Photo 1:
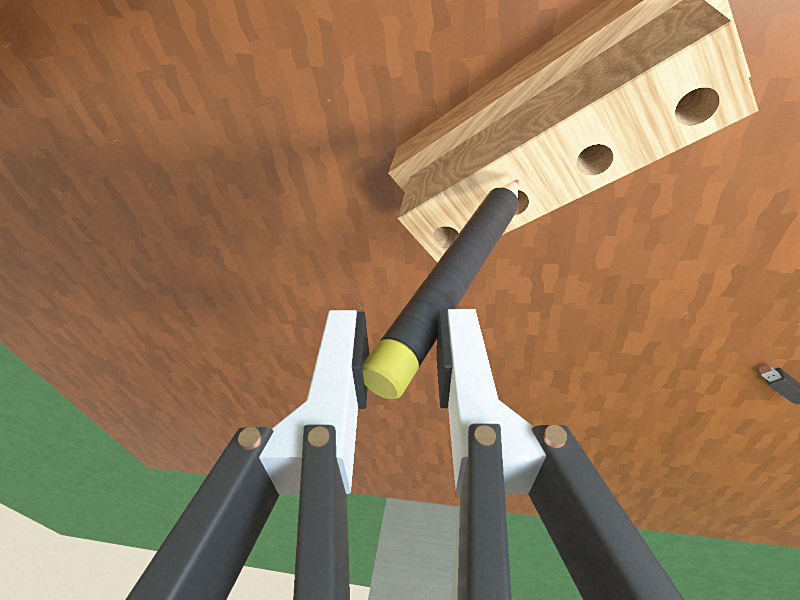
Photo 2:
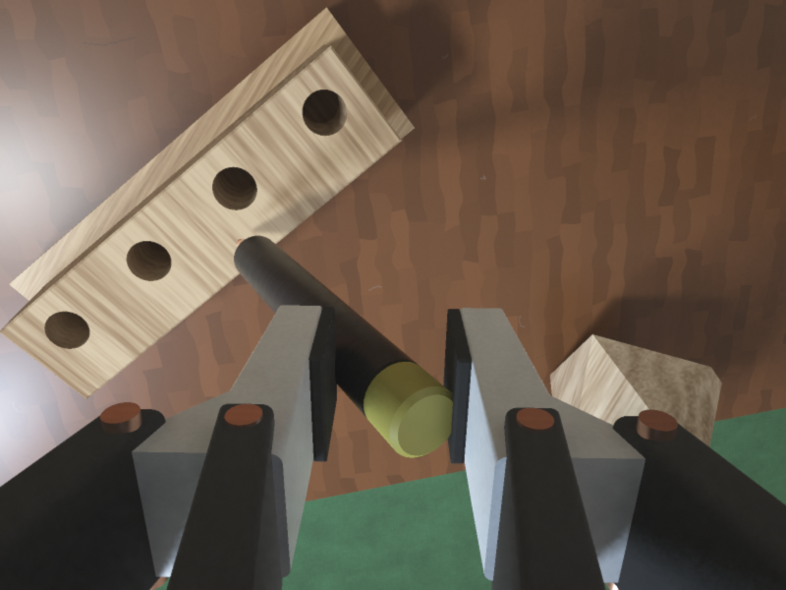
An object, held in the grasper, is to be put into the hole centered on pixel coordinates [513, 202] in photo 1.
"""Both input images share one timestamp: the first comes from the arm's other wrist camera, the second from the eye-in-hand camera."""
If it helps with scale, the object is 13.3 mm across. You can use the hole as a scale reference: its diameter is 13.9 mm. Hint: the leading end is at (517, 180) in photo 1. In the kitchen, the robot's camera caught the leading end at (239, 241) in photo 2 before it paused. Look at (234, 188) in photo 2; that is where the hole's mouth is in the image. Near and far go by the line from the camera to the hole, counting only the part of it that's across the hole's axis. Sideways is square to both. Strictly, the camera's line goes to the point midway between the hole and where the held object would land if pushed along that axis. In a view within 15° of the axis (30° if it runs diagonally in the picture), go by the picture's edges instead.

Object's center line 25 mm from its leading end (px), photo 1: (496, 211)
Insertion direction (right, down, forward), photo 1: [0.17, -0.70, 0.70]
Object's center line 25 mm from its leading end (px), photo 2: (263, 264)
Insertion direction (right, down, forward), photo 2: [-0.16, -0.39, 0.91]
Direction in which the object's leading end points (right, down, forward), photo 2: [-0.48, -0.34, 0.81]
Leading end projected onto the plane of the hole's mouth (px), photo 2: (241, 234)
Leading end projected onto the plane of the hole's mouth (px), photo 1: (517, 172)
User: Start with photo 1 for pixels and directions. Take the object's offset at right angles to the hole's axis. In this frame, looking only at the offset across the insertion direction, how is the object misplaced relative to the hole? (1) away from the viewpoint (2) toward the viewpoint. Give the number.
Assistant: 2
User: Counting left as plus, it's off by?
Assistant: -2 mm
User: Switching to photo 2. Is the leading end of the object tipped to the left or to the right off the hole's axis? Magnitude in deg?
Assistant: 18.0 degrees left
